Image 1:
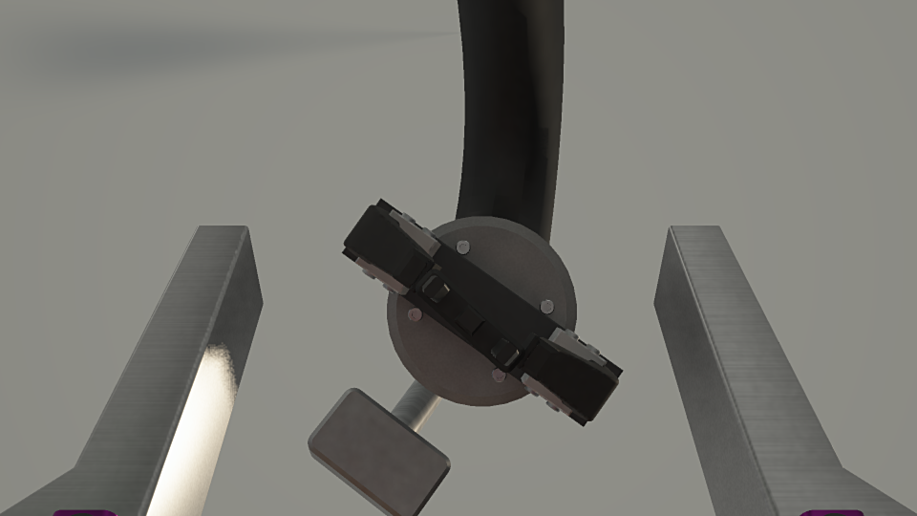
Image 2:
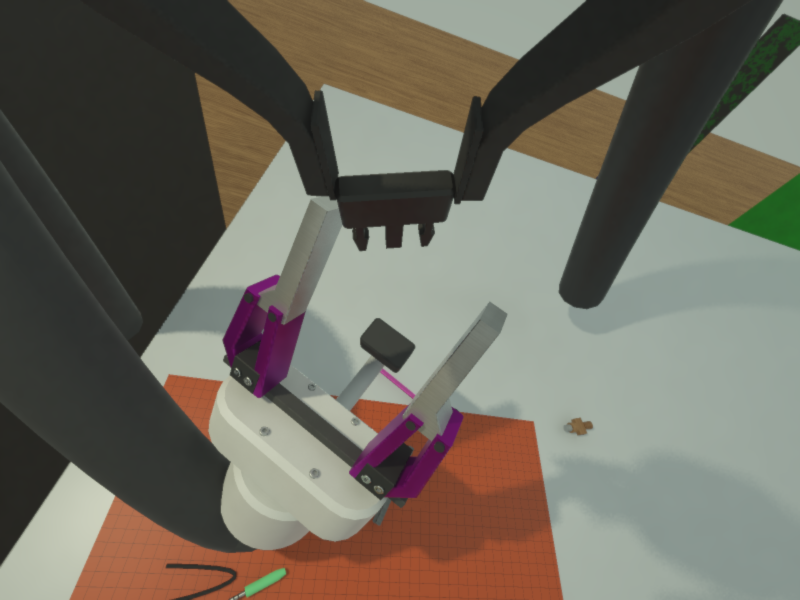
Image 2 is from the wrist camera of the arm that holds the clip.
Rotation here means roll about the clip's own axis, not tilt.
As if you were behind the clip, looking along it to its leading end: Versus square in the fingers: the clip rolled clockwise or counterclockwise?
Counterclockwise
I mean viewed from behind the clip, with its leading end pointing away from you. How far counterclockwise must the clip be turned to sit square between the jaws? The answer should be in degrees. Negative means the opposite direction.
-7
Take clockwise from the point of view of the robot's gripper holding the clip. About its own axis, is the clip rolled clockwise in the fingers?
No
